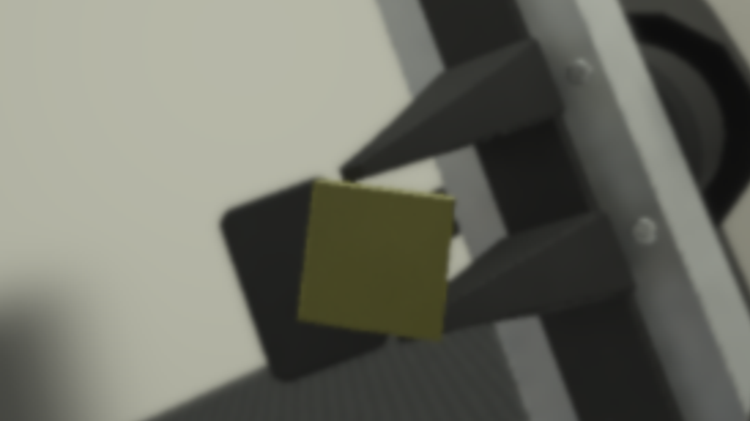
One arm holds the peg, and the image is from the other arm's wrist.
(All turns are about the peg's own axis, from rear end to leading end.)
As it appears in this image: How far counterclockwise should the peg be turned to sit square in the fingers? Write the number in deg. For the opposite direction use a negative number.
26
